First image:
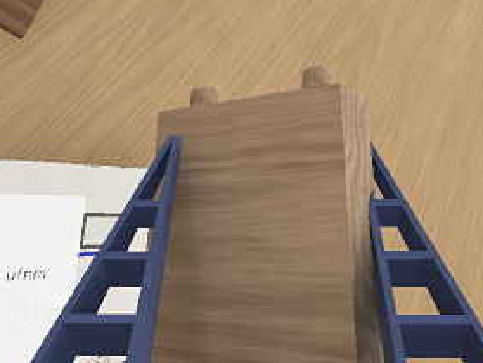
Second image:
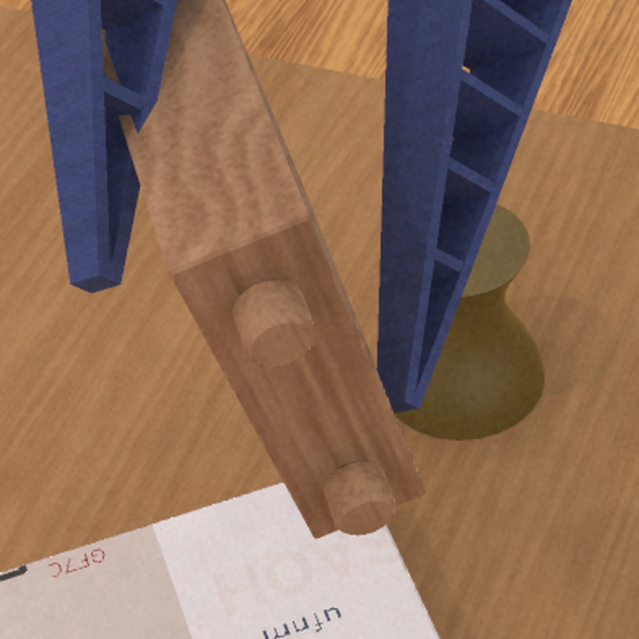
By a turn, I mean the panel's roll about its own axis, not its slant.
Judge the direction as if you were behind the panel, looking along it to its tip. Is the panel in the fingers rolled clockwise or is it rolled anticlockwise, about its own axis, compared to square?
anticlockwise
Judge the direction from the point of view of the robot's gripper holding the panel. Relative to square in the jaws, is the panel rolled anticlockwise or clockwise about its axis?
anticlockwise
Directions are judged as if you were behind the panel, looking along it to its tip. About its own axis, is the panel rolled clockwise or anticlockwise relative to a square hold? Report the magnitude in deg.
31 degrees anticlockwise
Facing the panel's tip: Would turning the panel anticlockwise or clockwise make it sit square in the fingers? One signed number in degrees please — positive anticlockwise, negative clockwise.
31
